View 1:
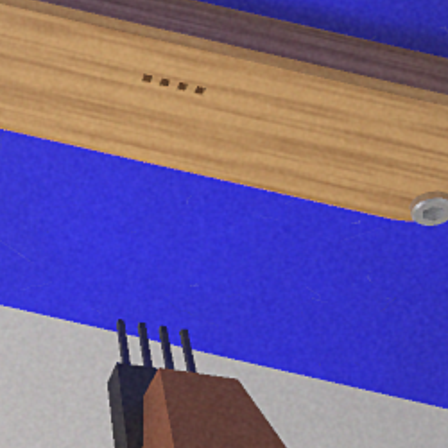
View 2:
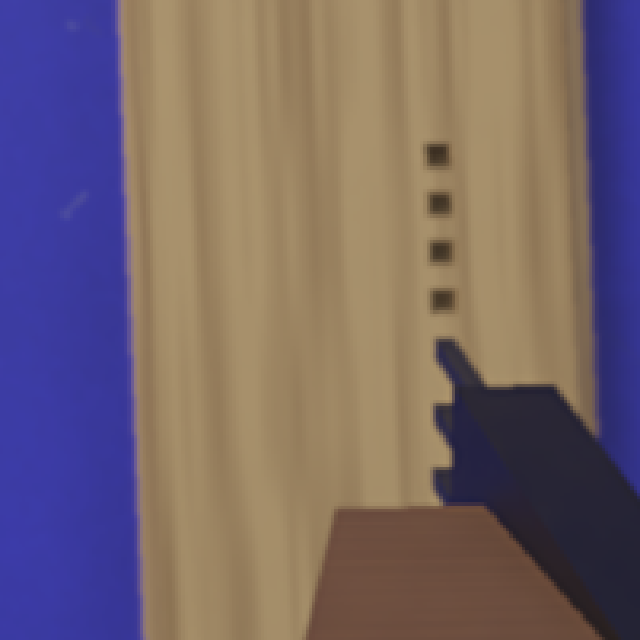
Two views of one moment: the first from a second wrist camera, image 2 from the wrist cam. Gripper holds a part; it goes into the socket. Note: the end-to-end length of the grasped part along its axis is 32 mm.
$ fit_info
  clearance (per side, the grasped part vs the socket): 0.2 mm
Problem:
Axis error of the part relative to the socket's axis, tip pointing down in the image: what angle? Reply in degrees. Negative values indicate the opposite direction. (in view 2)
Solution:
-7

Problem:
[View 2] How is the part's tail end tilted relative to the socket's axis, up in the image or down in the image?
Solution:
down

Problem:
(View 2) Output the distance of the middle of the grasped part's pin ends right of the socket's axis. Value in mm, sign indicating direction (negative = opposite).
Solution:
-3.8

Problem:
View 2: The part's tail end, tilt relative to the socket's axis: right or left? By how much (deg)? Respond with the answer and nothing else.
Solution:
right, 9°

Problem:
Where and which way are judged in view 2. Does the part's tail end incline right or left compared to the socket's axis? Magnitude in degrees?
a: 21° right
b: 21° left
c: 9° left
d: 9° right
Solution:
d

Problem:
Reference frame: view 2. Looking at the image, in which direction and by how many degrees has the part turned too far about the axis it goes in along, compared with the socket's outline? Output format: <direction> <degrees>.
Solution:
clockwise 2

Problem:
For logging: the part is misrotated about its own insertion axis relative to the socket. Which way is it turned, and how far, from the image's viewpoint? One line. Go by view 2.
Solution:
clockwise 2 degrees
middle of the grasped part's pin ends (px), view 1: (151, 326)
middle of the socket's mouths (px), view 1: (173, 85)
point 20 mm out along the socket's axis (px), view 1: (168, 184)
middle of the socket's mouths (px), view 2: (440, 229)
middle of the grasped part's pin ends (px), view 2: (441, 444)
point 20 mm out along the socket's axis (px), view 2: (485, 319)
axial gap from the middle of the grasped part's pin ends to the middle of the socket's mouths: 39.7 mm
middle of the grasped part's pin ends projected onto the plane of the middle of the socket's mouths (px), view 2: (366, 231)
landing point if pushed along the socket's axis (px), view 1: (165, 105)

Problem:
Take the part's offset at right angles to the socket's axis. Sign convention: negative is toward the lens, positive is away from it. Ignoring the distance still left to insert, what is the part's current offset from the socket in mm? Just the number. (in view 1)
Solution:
3.7
